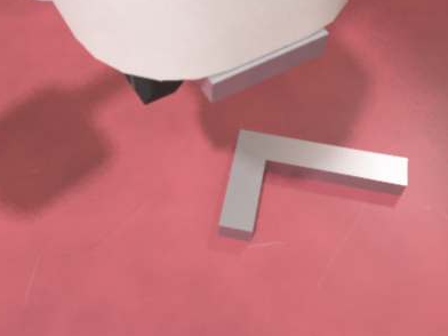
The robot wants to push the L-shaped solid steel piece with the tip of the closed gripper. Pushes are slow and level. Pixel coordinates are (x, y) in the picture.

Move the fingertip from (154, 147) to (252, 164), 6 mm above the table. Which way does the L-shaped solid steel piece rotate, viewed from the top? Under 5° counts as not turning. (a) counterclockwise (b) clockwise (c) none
c
